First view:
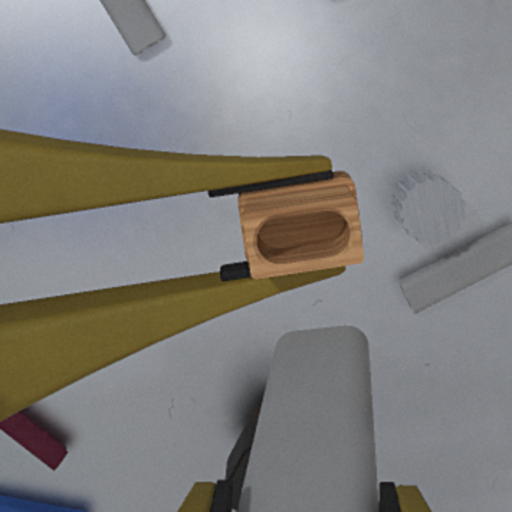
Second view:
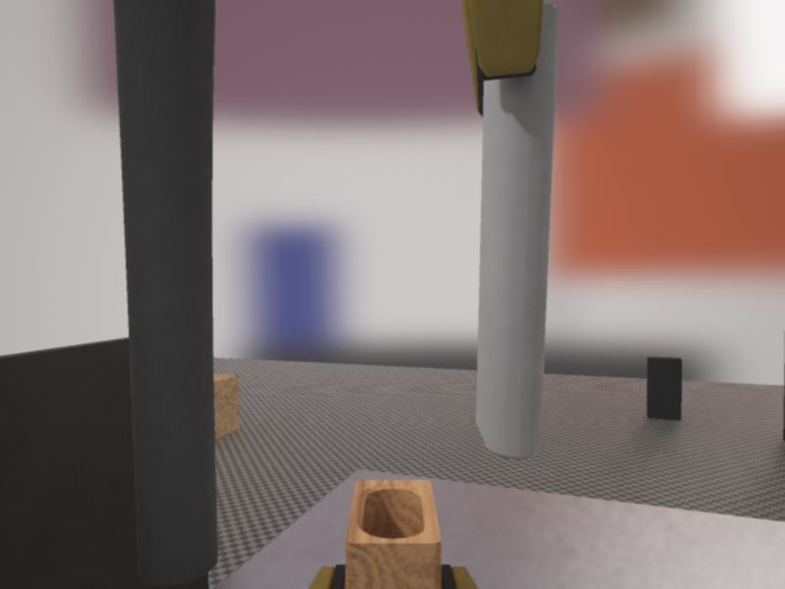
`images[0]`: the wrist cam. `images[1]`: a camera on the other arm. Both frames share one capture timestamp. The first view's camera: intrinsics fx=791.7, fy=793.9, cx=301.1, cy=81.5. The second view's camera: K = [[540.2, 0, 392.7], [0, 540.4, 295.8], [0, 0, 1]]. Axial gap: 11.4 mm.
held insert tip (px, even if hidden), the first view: (321, 348)
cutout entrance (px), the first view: (303, 238)
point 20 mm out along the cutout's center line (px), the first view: (309, 267)
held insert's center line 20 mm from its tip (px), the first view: (317, 398)
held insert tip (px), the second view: (505, 436)
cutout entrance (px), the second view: (393, 507)
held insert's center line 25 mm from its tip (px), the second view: (510, 282)
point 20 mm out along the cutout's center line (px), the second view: (393, 384)
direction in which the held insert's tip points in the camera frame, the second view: [0.00, 0.99, 0.15]
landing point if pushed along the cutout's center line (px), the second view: (505, 506)
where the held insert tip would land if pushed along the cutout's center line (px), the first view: (317, 326)

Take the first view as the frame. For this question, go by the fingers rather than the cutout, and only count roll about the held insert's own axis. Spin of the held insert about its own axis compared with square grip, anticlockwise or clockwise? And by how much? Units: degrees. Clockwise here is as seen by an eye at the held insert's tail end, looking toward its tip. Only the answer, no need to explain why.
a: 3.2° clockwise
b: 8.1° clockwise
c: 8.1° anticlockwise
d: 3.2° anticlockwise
c

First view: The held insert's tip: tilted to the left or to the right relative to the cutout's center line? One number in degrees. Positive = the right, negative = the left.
6.2

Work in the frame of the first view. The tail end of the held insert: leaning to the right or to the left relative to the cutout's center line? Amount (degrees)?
left, 6.2°

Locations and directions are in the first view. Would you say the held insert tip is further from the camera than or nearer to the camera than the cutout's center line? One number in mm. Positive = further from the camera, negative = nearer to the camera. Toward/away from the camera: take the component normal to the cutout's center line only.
18.1

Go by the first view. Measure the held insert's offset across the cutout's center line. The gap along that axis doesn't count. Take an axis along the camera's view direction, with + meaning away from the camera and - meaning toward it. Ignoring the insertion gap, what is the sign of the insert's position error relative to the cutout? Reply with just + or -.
+
